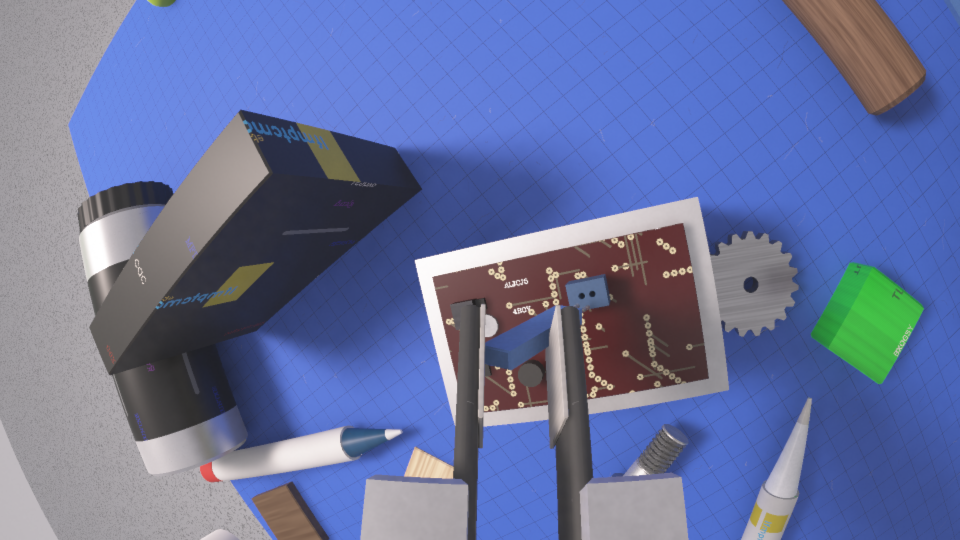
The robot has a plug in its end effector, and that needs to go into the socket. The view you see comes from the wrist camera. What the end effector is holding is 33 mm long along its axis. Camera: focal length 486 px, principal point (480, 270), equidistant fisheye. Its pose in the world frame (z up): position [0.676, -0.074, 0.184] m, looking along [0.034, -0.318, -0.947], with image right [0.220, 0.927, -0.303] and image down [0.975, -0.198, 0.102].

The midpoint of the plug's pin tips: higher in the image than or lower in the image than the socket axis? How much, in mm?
2 mm lower

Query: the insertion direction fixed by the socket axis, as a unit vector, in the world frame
[0.00, 0.00, -1.00]

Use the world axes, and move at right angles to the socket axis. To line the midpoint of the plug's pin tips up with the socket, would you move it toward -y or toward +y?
+y

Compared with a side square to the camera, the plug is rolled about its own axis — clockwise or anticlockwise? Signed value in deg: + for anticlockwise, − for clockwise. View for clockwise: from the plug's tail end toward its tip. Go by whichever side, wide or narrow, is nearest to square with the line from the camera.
-34.6

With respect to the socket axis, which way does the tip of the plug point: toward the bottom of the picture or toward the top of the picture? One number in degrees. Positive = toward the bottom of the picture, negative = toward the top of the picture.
-6.9

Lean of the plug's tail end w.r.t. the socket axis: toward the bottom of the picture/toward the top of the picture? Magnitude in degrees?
6.9 degrees down

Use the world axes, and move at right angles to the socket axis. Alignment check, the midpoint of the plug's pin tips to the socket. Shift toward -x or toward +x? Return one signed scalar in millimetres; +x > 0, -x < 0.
-2

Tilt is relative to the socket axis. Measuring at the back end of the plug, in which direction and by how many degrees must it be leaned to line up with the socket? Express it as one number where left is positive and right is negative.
-20.3°

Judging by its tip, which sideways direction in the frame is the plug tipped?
Right

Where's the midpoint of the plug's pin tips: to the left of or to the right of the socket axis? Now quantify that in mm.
1 mm left

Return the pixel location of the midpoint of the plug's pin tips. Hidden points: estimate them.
(582, 306)

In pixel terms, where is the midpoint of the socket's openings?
(587, 295)

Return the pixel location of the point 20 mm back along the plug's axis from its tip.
(536, 334)

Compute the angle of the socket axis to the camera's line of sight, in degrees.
10.2

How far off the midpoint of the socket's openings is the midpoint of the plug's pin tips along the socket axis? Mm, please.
Unclear from nearly end-on: roughly 0 to 6 mm. A side view would help.
